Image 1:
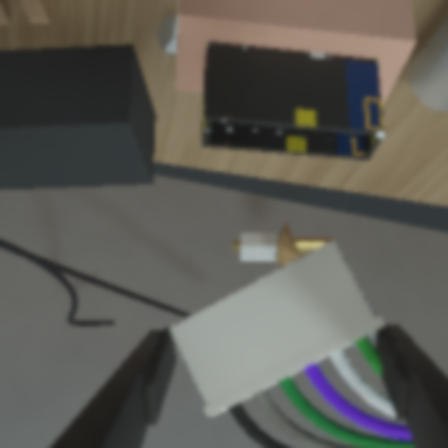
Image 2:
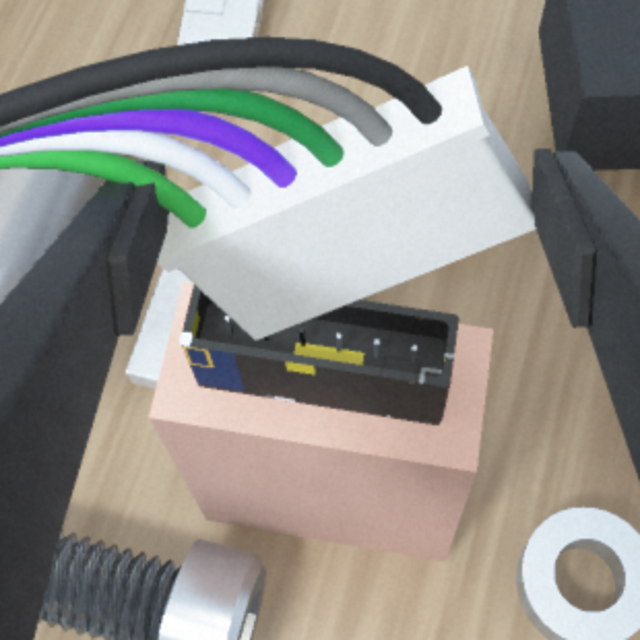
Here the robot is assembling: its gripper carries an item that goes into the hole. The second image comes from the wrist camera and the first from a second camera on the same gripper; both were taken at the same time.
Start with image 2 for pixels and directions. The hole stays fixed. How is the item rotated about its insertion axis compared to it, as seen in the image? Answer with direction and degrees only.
counterclockwise 19.5 degrees

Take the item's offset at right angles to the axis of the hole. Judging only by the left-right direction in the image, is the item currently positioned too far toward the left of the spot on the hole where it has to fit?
No

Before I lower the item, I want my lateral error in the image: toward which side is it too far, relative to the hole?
The right.

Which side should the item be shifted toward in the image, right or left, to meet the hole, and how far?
Left, 9.6 mm

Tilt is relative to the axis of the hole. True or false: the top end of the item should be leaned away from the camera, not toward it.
False

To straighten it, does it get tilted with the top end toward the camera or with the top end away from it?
Top toward

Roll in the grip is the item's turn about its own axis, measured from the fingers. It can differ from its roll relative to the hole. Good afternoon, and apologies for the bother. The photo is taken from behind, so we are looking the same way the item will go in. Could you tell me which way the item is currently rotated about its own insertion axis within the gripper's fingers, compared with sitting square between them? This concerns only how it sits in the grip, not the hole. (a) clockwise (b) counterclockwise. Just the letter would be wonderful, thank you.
b

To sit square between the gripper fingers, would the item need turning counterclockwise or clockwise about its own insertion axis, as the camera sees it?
Clockwise

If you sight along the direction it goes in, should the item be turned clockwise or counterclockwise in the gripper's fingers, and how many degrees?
Clockwise, 6.3 degrees

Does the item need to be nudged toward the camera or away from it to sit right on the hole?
Away from it

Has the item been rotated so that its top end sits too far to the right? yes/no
no

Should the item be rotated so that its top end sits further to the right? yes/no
yes
